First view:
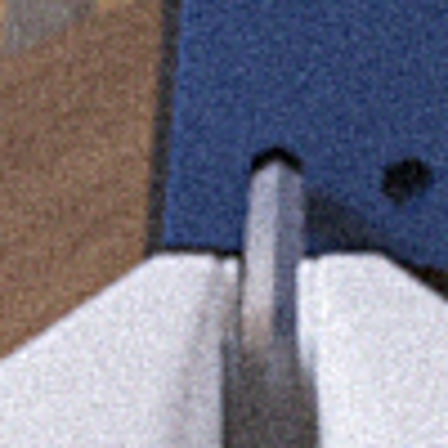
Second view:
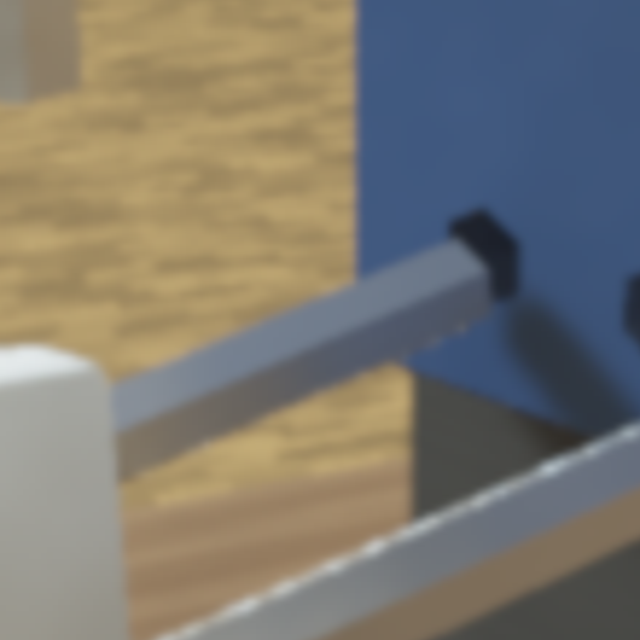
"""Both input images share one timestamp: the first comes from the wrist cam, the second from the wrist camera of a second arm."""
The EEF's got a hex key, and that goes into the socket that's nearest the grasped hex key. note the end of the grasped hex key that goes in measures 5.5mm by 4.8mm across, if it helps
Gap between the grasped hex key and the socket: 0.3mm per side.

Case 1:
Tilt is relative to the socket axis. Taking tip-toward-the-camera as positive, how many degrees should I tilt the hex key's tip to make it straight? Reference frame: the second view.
-2 degrees

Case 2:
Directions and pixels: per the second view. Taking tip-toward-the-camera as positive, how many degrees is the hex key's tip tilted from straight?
2 degrees

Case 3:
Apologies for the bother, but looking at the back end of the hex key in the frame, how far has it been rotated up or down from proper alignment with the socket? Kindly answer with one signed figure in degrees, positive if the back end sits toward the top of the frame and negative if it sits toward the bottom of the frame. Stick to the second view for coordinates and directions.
-2°

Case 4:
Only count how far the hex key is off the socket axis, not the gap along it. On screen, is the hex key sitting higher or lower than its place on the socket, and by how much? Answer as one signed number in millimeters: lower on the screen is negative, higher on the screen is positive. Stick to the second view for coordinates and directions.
-0.9 mm
